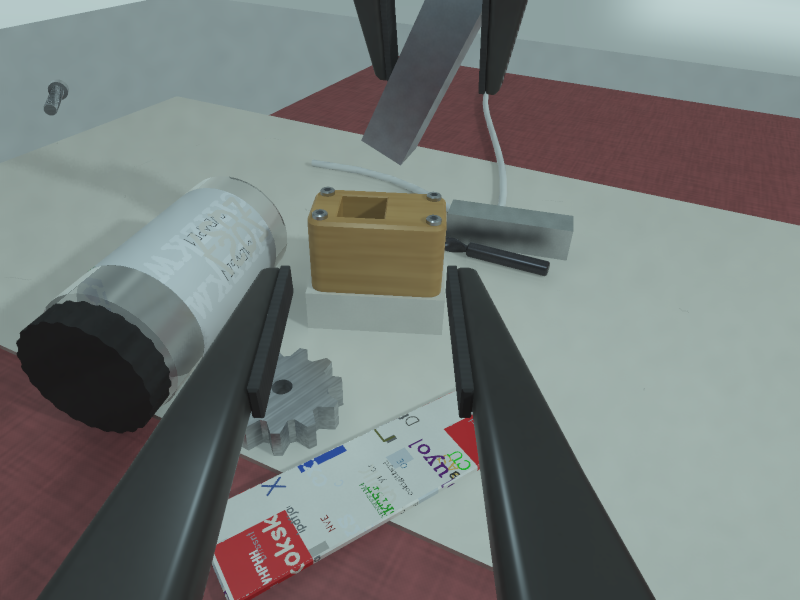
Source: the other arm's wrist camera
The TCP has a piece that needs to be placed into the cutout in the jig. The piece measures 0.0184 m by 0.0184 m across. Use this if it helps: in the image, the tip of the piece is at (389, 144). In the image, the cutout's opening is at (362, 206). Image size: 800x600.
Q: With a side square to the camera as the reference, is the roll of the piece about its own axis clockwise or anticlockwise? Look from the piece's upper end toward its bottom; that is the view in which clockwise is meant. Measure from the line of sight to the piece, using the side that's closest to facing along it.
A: Clockwise

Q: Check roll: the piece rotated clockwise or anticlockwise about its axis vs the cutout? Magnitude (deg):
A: 17 deg clockwise

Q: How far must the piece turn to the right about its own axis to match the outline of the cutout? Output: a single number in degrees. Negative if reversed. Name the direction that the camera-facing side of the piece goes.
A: 17

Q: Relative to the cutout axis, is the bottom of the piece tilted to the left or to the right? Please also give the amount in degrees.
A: 22 deg left

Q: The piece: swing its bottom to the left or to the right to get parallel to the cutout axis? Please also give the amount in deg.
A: 22 deg right

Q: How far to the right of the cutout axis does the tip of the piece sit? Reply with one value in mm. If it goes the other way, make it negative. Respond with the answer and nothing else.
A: 11

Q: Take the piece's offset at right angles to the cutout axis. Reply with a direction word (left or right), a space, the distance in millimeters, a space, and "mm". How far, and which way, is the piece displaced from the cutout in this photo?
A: right 11 mm

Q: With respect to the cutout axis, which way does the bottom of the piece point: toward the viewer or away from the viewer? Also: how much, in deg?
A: 10 deg away
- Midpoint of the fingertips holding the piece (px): (437, 82)
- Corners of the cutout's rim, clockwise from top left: (342, 194), (387, 197), (384, 218), (336, 216)
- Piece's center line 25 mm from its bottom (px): (415, 91)
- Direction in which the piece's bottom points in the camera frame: [-0.41, 0.64, 0.65]
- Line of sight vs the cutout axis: 63 deg
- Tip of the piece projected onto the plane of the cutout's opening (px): (387, 206)
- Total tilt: 24 deg
